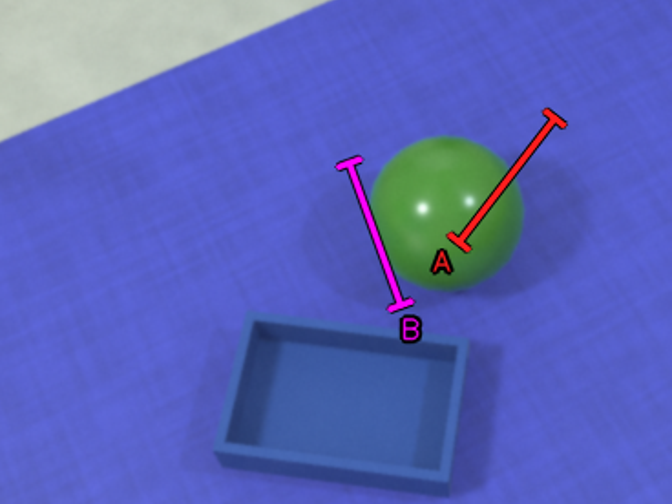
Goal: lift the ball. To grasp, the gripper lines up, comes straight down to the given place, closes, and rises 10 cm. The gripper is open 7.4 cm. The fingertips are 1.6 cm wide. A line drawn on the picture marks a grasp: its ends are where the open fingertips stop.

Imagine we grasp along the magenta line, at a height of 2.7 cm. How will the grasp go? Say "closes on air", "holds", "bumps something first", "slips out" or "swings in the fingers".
slips out
